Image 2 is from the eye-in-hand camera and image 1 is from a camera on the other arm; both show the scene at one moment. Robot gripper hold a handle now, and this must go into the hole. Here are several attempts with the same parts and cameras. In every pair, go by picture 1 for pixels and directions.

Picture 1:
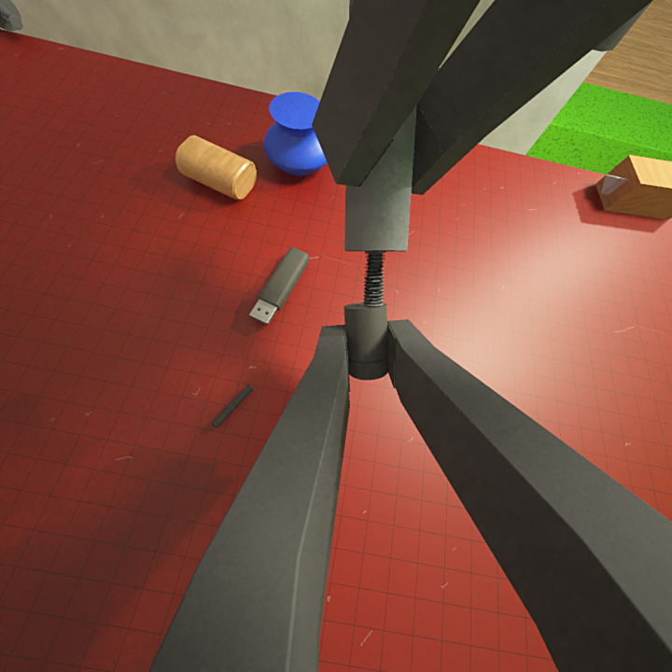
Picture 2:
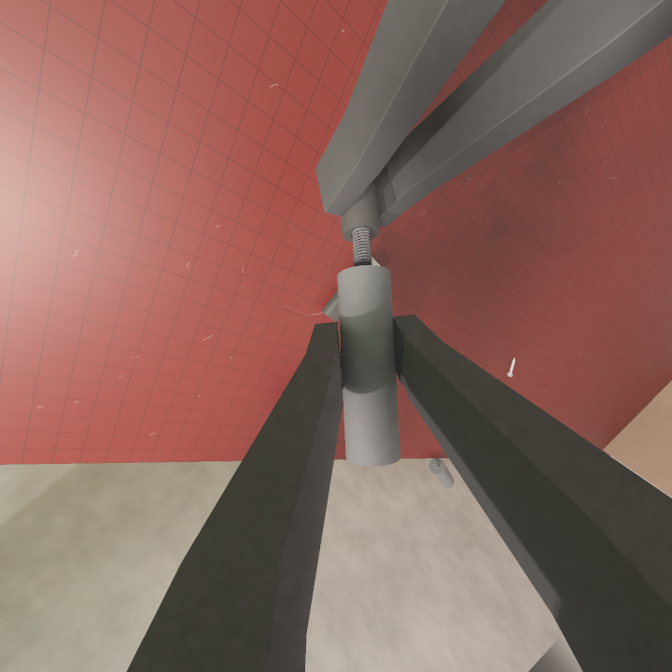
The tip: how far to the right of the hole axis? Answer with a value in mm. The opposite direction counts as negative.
3.1
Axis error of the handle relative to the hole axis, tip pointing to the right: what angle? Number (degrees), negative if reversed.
-5
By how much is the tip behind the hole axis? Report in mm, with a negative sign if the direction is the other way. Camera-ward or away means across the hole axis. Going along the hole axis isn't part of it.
-3.0
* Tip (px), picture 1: (373, 304)
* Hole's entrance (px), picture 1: (365, 305)
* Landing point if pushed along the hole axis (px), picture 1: (373, 306)
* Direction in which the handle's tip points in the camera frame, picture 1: [0.00, 0.96, 0.27]

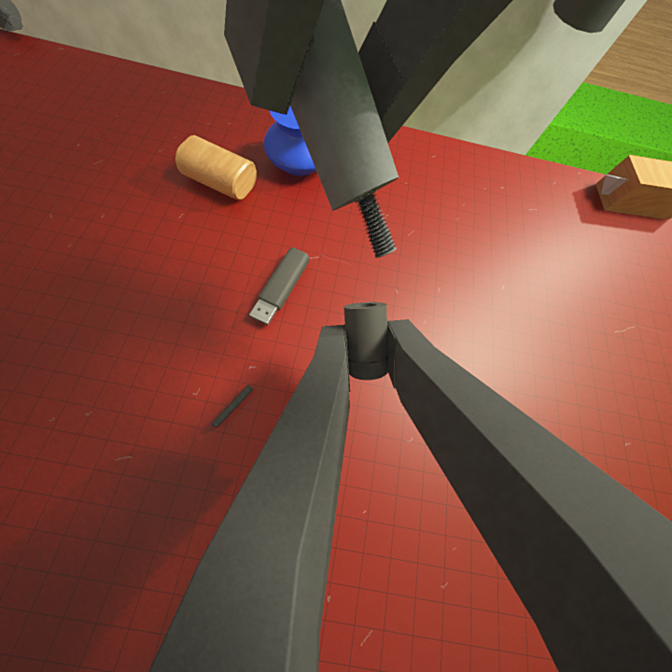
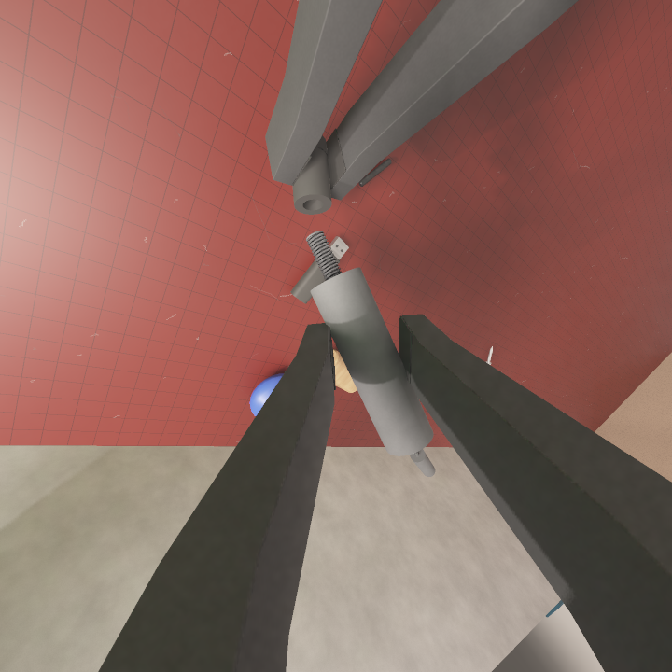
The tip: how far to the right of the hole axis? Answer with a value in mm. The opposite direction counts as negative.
8.3
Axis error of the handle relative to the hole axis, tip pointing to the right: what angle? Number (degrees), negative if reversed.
19
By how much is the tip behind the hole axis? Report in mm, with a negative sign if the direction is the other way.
-8.4
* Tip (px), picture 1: (385, 253)
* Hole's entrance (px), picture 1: (365, 305)
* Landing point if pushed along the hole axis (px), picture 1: (387, 307)
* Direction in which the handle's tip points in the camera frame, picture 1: [0.41, 0.85, 0.34]

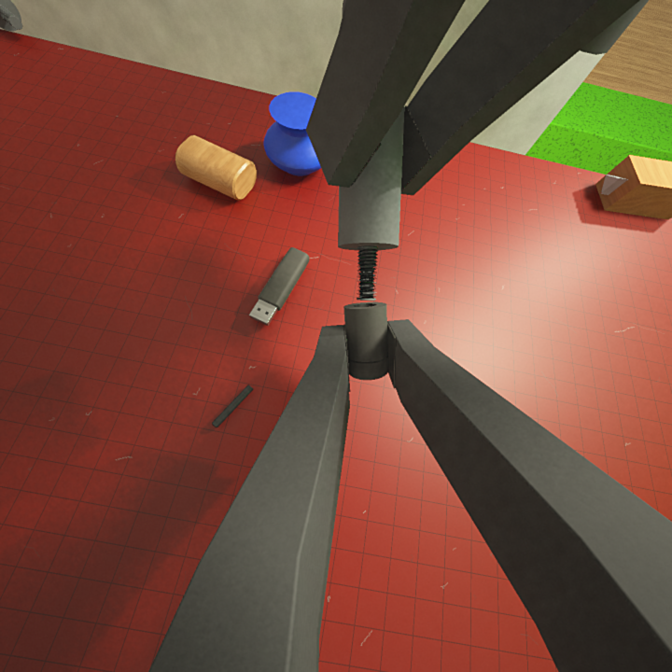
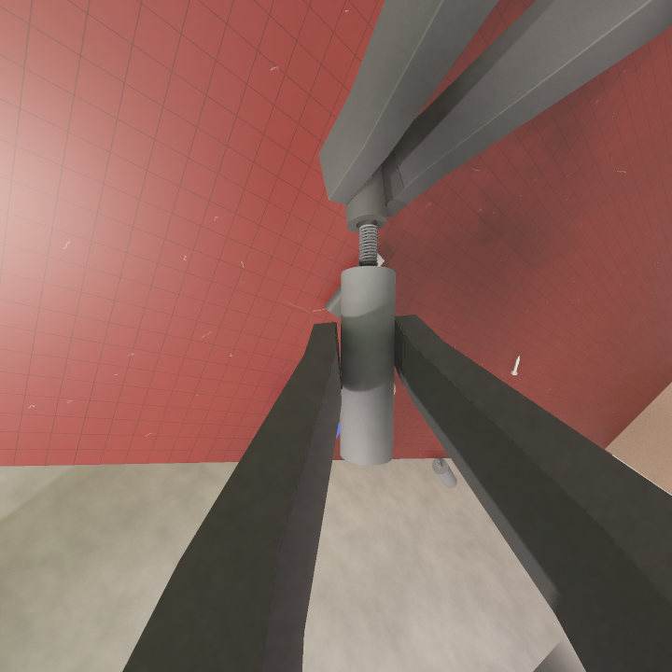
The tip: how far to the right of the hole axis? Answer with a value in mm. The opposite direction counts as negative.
0.6
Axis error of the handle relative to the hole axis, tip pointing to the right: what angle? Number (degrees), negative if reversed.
-4
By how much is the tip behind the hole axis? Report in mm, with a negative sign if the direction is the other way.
-1.3
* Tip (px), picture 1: (366, 299)
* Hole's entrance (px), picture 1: (365, 305)
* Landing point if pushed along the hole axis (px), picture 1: (366, 305)
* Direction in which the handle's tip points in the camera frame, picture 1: [-0.01, 0.98, 0.19]
